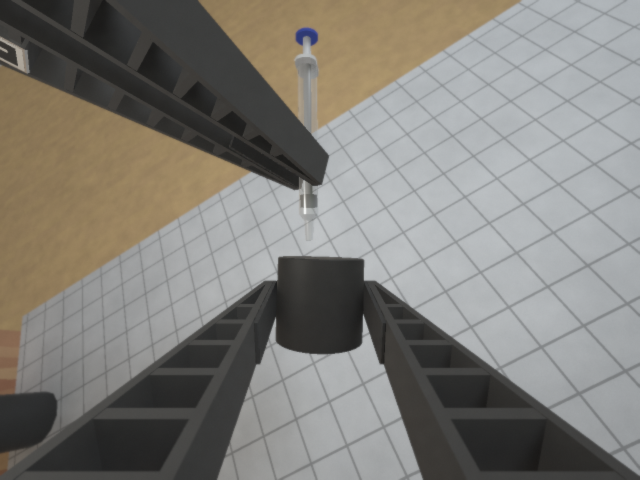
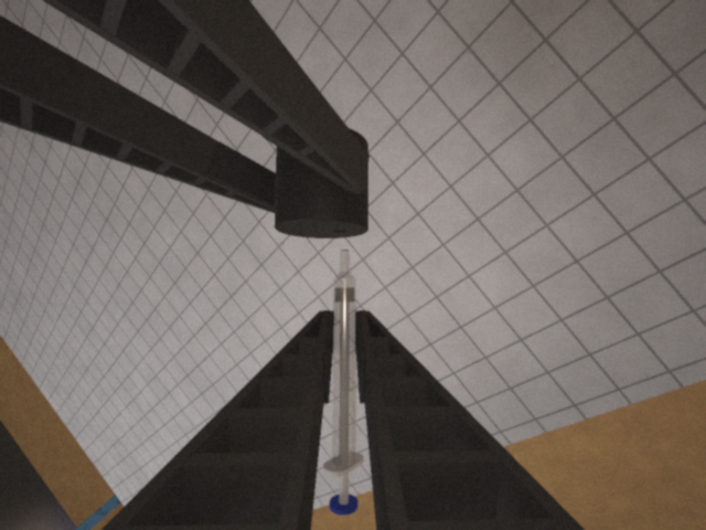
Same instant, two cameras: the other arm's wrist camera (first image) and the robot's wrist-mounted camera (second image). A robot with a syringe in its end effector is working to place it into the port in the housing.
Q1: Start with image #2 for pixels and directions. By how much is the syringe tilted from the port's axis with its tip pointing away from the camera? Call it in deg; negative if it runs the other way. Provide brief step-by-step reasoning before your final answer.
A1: If it were straight, the syringe would be seen about 82° from end-on
It's seen about 79° from end-on
Its back end leans 82 - 79 = 3° closer to the camera, so its tip points farther from the camera
Answer: 3
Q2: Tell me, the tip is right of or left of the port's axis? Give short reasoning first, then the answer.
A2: Tip at (344, 250), port at (339, 231)
Gap along the axis ≈ 8.4 mm
Pushed straight in, it lands at (344, 231)
Its miss has a component of 5.3 px right
Scale that way ≈ 2.25 px/mm
Offset = 5.3 / 2.25 = 2.4 mm
Answer: right
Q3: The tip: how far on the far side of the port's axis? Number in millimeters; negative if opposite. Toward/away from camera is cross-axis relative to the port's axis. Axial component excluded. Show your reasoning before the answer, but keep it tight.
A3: Image #2: tip at (344, 250), port at (339, 231)
Image #1: tip at (309, 240), port at (311, 257)
Let g be the gap along the axis, d the offset away from image #2's camera, and s the offset to the right in image #2
s ≈ 2.3 mm
In image #2 it looks 8.3 mm out along the axis: 0.98 g + 0.19 d = 8.3
In image #1 it looks -1.4 mm across the axis (right is positive): 0.75 d - 0.67 s = -1.4
Solving: g = 8.4 mm, d = 0.2 mm
Answer: 0.2
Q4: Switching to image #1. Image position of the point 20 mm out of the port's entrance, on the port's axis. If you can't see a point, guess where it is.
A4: (312, 217)
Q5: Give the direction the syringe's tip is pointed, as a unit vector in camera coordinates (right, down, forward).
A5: [0.01, 1.00, 0.01]
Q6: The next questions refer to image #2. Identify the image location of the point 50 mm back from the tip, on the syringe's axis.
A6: (344, 367)
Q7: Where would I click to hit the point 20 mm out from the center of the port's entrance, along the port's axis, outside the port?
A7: (339, 276)
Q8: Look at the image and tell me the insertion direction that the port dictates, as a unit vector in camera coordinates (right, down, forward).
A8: [0.00, -1.00, 0.09]
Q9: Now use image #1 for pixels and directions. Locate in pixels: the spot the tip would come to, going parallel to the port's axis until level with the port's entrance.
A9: (308, 256)
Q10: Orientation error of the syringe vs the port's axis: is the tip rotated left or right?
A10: right
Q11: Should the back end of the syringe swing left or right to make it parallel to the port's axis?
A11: right
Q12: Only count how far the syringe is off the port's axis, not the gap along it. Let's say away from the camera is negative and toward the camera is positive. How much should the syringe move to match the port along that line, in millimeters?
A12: +1.9 mm
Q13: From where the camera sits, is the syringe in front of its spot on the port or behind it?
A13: behind
